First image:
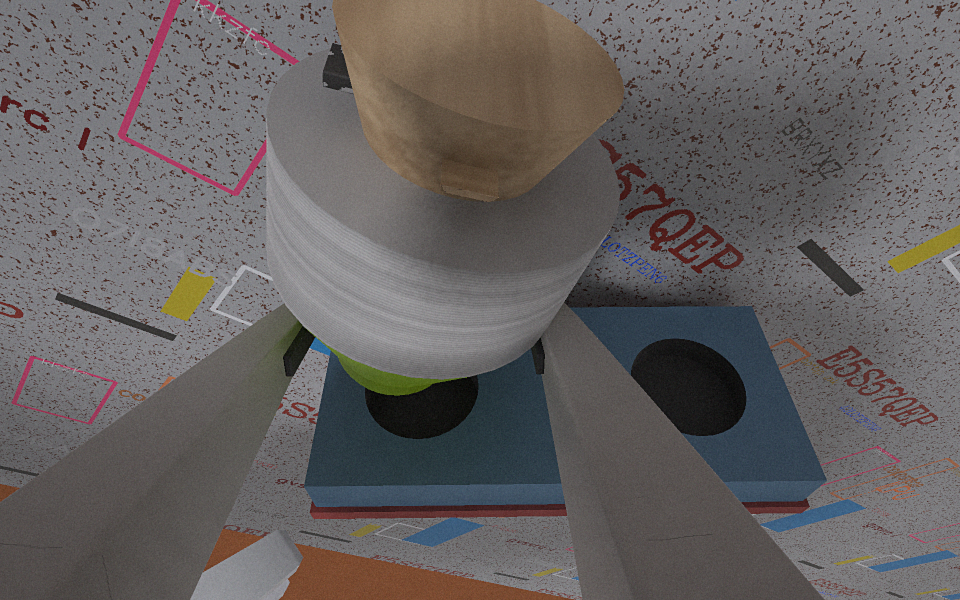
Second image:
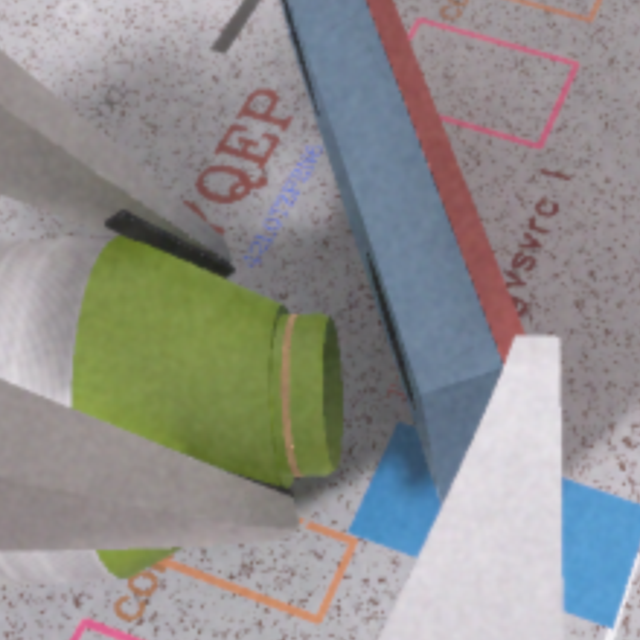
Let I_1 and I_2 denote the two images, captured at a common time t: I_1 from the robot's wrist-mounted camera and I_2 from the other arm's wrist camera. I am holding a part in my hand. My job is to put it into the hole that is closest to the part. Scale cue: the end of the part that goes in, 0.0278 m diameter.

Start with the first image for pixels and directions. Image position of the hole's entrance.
[421, 386]
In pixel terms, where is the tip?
[392, 347]
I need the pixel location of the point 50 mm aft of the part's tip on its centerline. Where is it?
[439, 193]
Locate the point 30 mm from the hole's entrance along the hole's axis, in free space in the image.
[411, 314]
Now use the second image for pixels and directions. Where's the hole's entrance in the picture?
[391, 330]
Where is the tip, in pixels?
[333, 392]
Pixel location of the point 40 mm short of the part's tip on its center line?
[98, 405]
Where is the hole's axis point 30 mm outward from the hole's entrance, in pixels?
[220, 383]
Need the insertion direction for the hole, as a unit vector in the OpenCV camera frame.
[0.94, -0.28, 0.19]
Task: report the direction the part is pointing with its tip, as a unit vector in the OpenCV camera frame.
[1.00, -0.05, 0.06]
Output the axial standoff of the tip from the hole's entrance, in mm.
12 mm
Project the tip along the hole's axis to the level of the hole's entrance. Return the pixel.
[403, 370]
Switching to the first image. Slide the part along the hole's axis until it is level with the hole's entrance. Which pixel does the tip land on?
[398, 374]
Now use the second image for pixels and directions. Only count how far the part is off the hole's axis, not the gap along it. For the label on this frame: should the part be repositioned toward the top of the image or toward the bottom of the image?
Top
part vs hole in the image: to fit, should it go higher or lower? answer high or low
high
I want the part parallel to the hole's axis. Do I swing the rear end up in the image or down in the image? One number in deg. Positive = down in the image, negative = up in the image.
14
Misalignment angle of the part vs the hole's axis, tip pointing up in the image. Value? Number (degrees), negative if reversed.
-14
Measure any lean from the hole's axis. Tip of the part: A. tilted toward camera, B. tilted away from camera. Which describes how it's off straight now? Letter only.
A
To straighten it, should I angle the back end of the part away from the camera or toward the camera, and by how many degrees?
Toward the camera, 7 degrees
